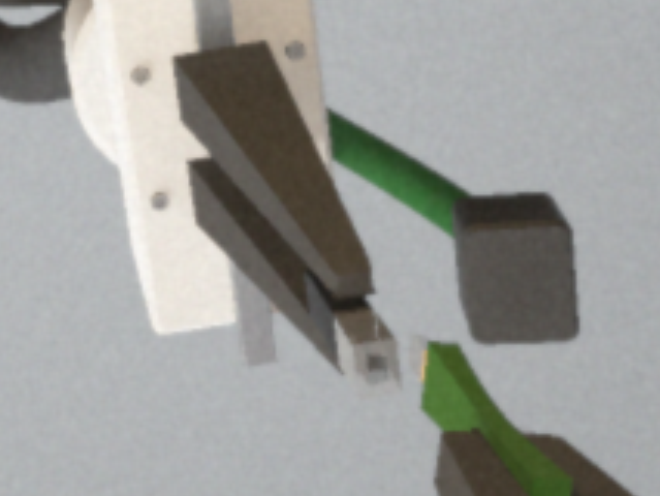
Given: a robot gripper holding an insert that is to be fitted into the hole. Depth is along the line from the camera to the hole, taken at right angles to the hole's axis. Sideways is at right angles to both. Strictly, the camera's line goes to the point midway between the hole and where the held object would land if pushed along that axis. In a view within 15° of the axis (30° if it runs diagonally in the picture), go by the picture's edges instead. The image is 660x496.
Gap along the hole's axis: 2.2 mm
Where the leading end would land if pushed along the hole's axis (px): (411, 339)
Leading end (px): (417, 346)
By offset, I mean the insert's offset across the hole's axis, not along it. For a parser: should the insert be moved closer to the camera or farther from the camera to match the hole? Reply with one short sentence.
It should be moved farther from the camera.
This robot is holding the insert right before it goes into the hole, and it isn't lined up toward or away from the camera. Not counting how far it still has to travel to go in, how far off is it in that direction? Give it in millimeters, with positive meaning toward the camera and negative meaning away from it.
+1.2 mm
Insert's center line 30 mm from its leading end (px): (511, 472)
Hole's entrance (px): (377, 369)
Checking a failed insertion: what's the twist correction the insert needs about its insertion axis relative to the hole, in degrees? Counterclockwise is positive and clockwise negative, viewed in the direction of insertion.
11°
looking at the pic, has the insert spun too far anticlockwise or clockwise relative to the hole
clockwise
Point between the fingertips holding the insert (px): (491, 451)
